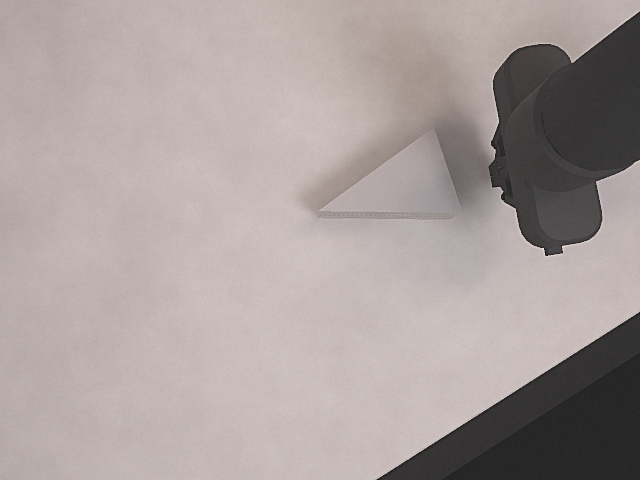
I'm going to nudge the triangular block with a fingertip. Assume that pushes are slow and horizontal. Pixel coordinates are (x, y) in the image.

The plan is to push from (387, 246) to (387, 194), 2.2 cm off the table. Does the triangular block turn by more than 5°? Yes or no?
Yes
